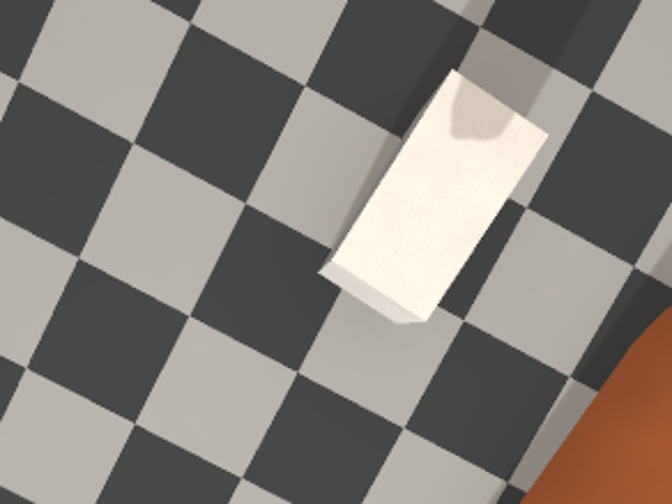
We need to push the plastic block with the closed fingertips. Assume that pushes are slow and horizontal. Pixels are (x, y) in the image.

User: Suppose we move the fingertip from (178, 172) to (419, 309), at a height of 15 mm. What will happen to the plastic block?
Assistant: It slides, and turns counterclockwise by about 60° (seen from above).

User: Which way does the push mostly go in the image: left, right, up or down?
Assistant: right
